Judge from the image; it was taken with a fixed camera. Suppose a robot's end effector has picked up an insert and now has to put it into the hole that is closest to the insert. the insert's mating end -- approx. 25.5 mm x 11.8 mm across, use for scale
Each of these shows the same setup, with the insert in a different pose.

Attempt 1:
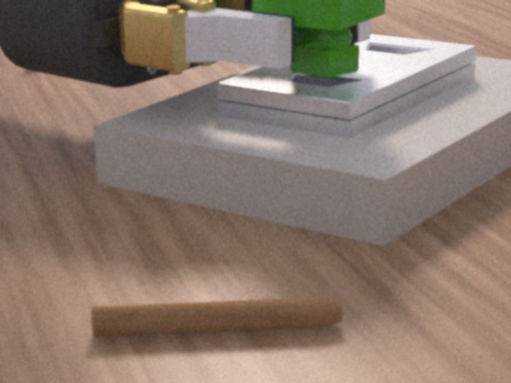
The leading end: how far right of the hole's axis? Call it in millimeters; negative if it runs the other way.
0.0
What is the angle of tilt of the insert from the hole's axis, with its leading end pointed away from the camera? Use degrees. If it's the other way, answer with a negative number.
0
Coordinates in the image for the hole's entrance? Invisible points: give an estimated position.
(318, 79)
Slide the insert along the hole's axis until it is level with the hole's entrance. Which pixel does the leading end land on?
(318, 79)

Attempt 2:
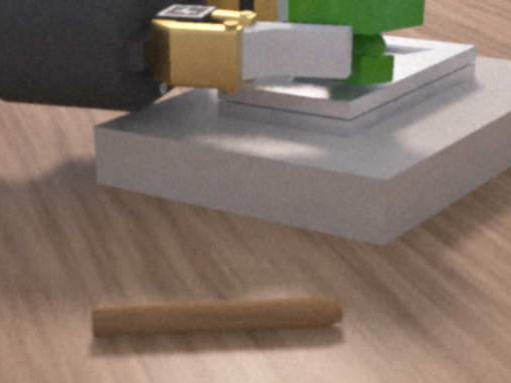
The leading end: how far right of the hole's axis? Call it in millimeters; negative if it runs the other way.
11.6
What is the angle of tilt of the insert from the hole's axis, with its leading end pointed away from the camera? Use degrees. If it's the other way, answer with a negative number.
-3
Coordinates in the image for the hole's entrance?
(318, 79)
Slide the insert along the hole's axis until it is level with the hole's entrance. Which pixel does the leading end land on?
(352, 83)

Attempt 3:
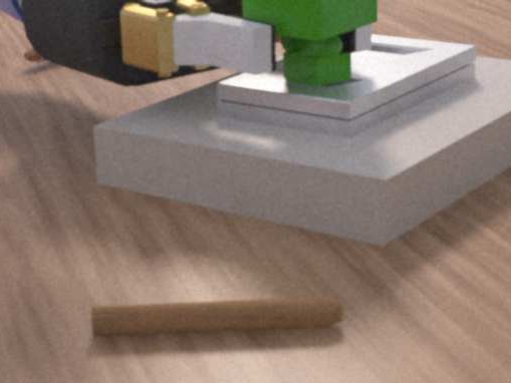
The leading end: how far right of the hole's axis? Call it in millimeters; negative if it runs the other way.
-2.2
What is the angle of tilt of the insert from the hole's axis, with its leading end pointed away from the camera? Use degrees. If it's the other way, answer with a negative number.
1
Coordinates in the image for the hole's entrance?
(318, 79)
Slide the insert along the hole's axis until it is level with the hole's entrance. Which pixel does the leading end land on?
(311, 80)

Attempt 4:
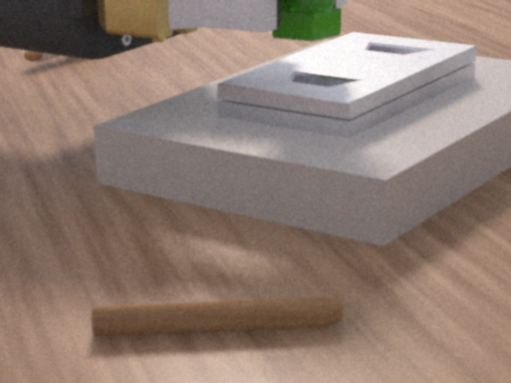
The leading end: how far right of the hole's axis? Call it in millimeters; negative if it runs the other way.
-6.4
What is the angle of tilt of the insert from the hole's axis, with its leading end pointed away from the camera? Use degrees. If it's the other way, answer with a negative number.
0
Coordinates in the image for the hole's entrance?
(318, 79)
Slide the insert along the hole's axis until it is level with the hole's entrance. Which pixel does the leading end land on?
(299, 76)

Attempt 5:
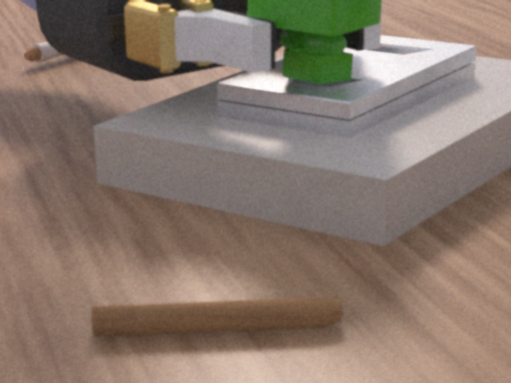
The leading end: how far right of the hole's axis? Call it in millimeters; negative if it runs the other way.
-2.8
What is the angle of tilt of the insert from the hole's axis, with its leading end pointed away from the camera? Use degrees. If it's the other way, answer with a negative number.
-1
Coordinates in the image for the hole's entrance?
(318, 79)
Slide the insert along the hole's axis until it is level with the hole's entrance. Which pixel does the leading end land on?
(310, 83)

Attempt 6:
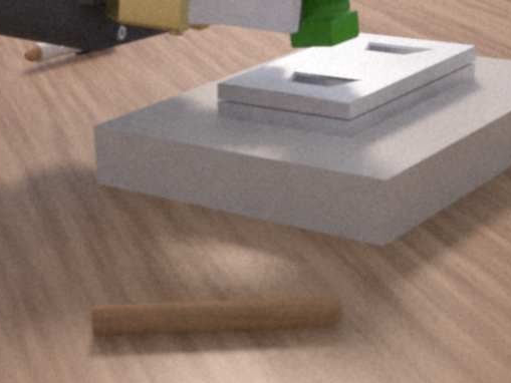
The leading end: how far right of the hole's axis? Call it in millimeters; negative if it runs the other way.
0.0
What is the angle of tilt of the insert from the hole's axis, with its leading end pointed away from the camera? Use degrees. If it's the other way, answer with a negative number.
2
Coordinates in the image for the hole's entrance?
(318, 79)
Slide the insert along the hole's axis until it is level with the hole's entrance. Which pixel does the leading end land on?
(318, 79)

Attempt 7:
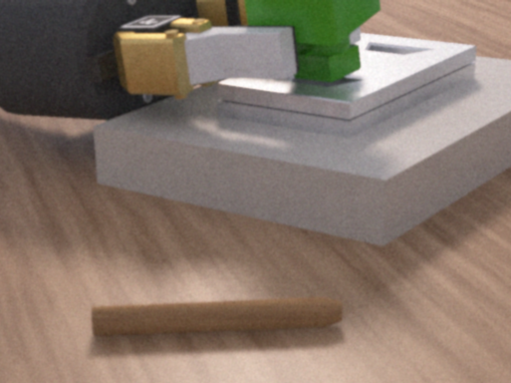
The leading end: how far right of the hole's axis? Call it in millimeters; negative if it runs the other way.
1.1
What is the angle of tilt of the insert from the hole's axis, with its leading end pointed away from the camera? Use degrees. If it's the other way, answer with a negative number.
10
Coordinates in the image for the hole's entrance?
(318, 79)
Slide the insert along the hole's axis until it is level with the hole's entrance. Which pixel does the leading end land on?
(321, 77)

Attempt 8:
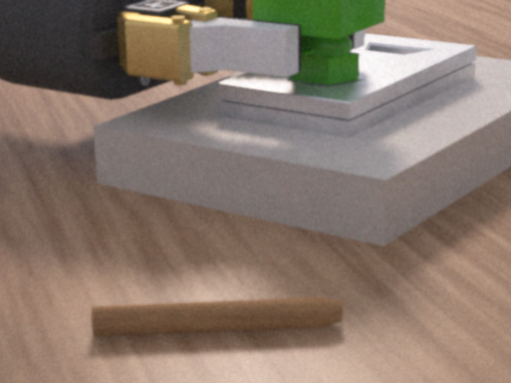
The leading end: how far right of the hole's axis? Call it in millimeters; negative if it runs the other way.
0.0
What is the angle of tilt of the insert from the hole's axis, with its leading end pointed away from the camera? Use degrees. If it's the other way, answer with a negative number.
0
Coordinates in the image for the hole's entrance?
(318, 79)
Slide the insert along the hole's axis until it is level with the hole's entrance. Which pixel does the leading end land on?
(318, 79)
